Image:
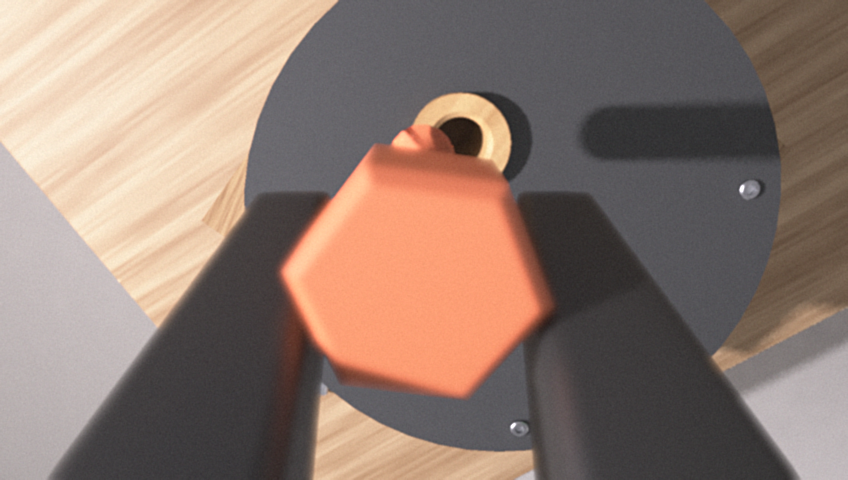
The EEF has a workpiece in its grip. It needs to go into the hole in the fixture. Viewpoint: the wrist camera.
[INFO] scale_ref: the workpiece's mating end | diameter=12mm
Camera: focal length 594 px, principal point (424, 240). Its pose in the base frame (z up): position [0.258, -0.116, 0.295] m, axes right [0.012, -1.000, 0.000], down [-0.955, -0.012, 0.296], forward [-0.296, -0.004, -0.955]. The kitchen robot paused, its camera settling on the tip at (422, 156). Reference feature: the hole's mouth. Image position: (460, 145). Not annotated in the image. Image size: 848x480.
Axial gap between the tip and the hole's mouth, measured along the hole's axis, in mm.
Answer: Can't tell exactly from nearly end-on: about 13 to 27 mm. A look from the side would help.
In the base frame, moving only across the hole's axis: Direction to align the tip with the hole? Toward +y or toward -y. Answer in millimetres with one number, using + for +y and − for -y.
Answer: -8.5
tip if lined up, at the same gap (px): (467, 163)
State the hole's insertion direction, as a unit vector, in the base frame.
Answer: [0.00, 0.00, -1.00]
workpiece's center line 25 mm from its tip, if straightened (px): (421, 184)
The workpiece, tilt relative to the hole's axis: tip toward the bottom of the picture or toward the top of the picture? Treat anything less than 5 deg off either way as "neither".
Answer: neither
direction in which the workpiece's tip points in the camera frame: [0.00, -0.30, 0.96]
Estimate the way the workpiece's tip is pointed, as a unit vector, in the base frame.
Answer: [0.00, 0.00, -1.00]
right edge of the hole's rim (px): (487, 145)
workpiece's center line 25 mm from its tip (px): (421, 184)
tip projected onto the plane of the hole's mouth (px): (422, 139)
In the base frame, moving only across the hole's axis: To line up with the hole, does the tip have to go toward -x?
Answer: yes
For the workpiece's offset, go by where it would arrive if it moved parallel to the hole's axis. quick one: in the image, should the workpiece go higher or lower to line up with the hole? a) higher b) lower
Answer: b
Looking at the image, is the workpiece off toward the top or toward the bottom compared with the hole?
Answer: It's off toward the top of the image.
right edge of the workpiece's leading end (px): (453, 156)
